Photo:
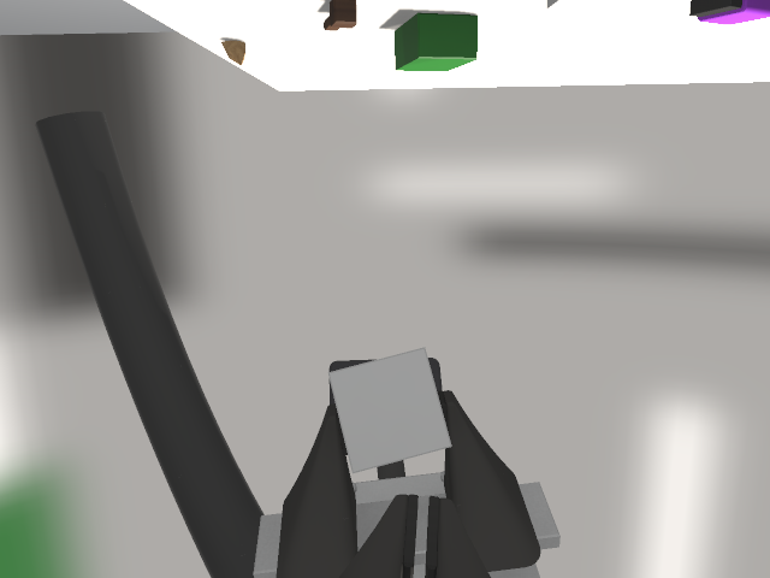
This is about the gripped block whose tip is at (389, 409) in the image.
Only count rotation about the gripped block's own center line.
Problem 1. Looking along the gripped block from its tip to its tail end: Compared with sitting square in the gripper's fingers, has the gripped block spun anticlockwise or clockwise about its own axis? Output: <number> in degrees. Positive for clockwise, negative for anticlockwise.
-8
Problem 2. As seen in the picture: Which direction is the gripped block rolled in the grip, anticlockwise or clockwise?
Anticlockwise
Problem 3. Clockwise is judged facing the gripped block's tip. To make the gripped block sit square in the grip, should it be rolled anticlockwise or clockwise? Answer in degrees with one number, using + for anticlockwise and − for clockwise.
-8
